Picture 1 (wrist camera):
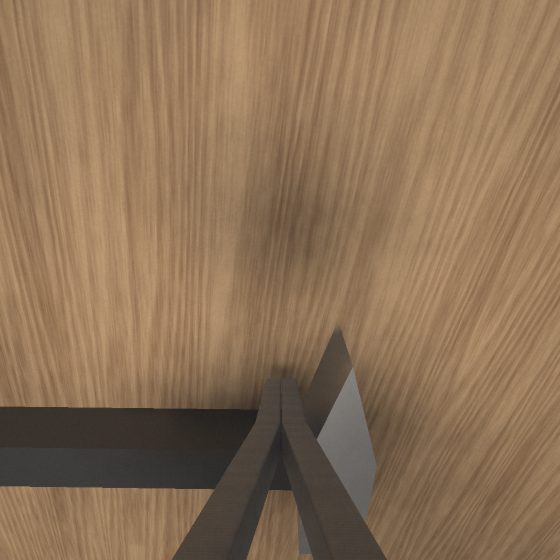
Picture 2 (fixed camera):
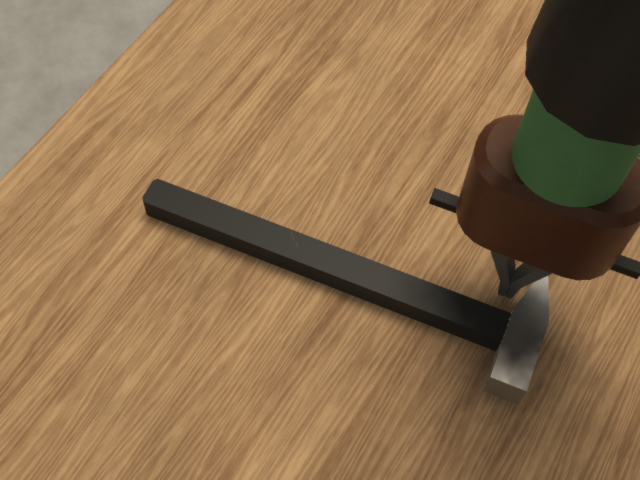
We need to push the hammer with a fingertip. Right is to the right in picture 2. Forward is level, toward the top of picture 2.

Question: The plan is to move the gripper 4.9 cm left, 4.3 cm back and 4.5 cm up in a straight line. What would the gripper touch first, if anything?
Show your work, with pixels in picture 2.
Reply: Path of the gripper's tip: [507, 287] to [445, 319]
Height above the table: 1.1 cm to 5.6 cm
Nothing is in the way.
Answer: Nothing
